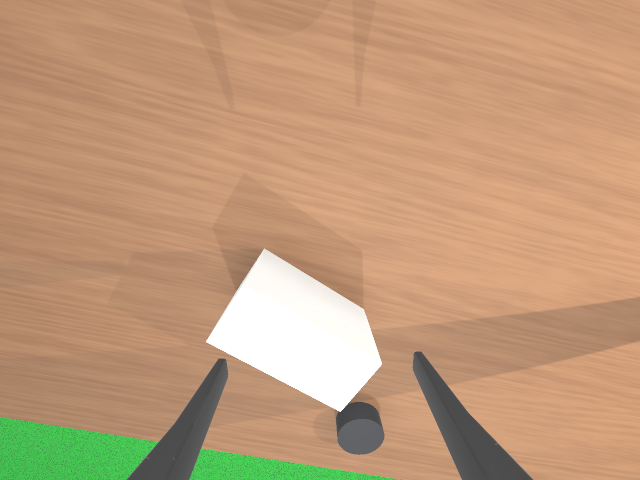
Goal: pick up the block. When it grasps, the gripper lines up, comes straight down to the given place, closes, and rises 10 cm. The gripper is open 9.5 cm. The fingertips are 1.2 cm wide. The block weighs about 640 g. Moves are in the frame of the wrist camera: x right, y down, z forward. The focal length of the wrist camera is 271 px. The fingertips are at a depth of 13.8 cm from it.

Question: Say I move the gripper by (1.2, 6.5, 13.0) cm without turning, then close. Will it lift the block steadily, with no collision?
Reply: No.

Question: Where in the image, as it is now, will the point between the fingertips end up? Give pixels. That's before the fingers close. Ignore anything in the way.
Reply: (332, 369)
